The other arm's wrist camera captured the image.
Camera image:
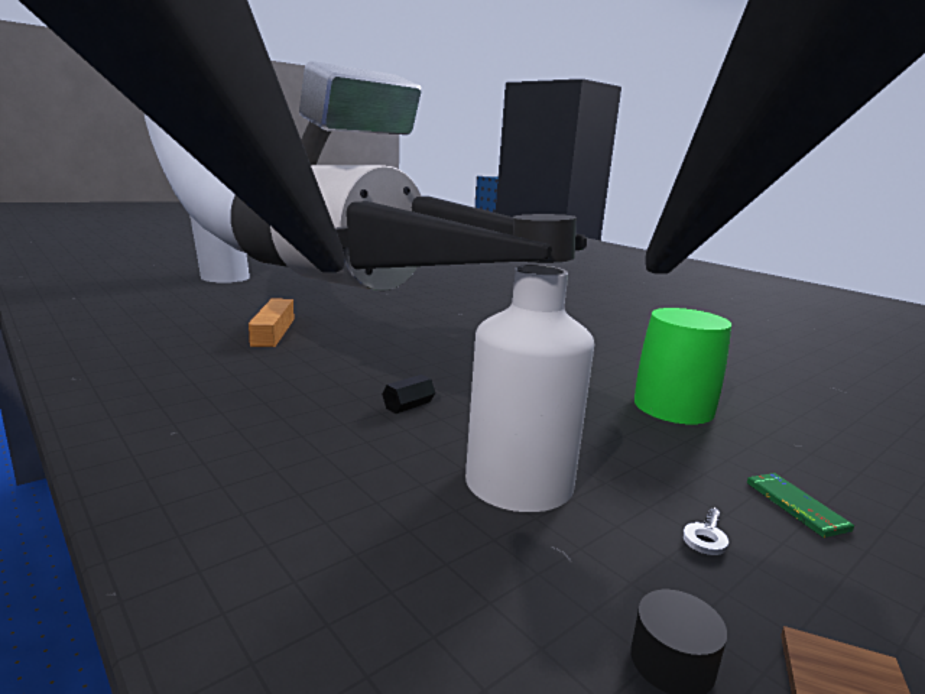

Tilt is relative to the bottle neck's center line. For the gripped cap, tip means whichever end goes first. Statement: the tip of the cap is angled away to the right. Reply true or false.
true
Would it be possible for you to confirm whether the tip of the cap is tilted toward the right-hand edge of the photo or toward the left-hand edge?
It is tilted toward the right-hand edge.
